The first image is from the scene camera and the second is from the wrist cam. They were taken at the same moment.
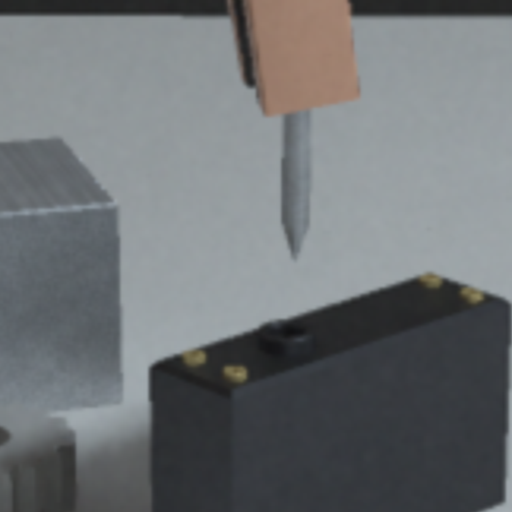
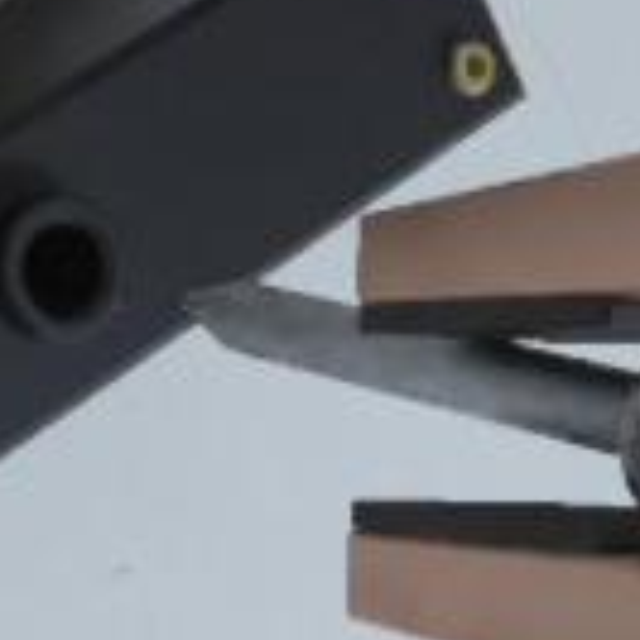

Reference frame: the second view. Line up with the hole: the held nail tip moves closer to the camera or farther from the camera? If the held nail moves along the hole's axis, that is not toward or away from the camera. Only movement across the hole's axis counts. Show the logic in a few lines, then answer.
The second view: tip at (184, 301), hole at (68, 267)
The first view: tip at (295, 259), hole at (286, 329)
Let g be the gap along the axis, d the offset away from the second view's camera, and s the offset downward in the second view
s ≈ 2.5 mm
In the second view it looks 7.8 mm out along the axis: 0.52 g + 0.85 d - 0.01 s = 7.8
In the first view it looks 11.9 mm out along the axis: 0.94 g + 0.09 d - 0.34 s = 11.9
Solving: g = 13.5 mm, d = 1.0 mm
Final answer: Closer
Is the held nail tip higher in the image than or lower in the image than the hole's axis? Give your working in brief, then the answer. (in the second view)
Tip at (184, 301), hole at (68, 267)
Gap along the axis ≈ 13.5 mm
Pushed straight in, it lands at (79, 303)
Its miss has a component of 35.4 px down in the image
Scale that way ≈ 13.97 px/mm
Offset = 35.4 / 13.97 = 2.5 mm
Final answer: Lower
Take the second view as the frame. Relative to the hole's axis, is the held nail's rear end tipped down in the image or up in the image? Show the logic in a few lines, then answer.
Tip at (184, 301)
30 mm back along its center line: (448, 368)
If it were straight, that would be at (460, 298)
The difference has a component of 69.8 px down in the image
At about 16.58 px/mm, that's 69.8 / 16.58 = 4.2 mm
Its rear end leans asin(4.2 / 30) = 8° that way, so its tip points up in the image
Final answer: Down
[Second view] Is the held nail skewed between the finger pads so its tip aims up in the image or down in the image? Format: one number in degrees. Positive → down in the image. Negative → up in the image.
-8
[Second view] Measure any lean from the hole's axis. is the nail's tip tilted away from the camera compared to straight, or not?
yes
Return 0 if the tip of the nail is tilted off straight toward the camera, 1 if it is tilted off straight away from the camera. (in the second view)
1
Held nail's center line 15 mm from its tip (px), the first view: (296, 180)
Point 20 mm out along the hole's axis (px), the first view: (286, 219)
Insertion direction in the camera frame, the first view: [-0.02, 0.90, 0.44]
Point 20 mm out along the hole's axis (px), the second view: (226, 263)
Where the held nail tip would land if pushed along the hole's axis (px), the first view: (294, 333)
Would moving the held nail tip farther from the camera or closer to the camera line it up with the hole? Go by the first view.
Farther
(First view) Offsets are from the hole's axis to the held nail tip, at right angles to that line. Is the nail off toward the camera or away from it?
toward
